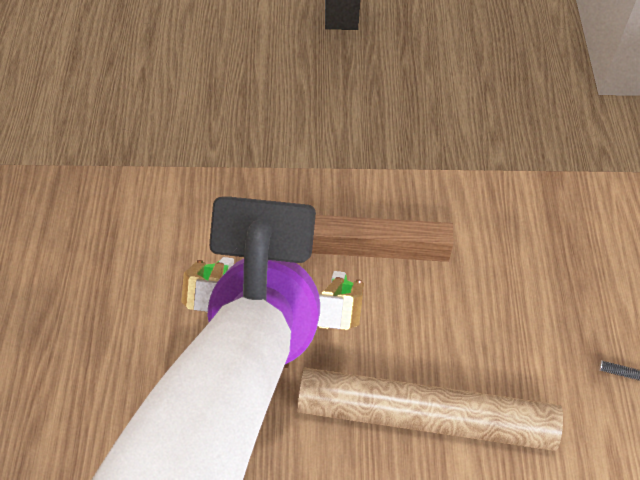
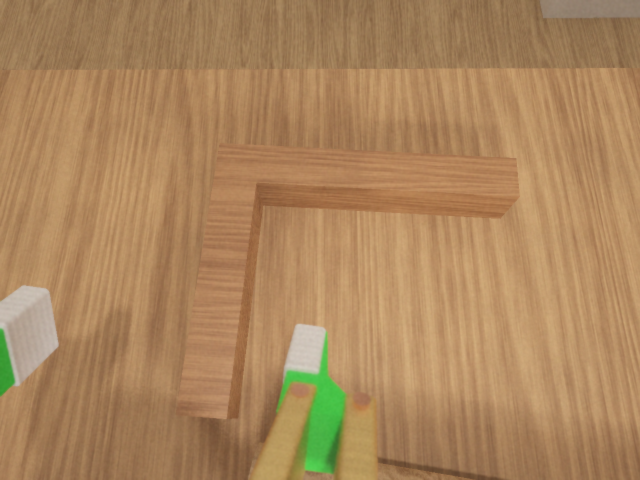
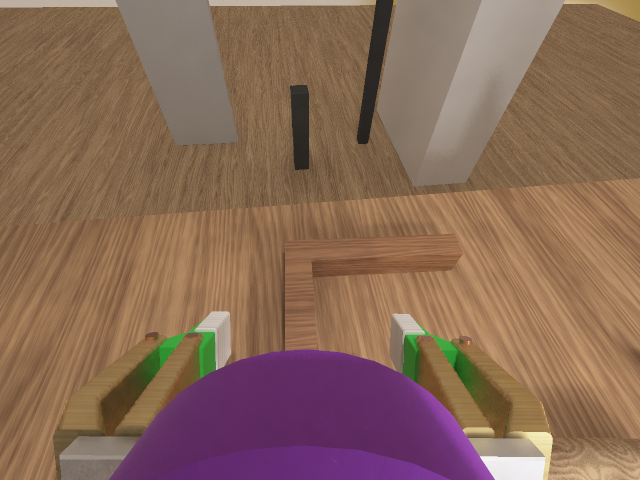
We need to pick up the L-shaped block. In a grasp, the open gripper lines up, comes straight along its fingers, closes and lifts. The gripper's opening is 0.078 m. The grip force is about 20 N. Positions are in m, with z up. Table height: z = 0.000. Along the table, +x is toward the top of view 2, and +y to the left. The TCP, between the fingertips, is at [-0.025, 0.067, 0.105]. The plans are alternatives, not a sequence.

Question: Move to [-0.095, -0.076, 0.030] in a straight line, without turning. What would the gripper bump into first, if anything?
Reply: The wooden rod

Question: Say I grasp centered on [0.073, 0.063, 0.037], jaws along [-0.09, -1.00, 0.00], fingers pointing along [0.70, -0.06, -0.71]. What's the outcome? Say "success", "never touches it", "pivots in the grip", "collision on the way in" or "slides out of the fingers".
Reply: slides out of the fingers

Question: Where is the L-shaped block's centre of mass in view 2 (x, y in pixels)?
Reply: [308, 227]
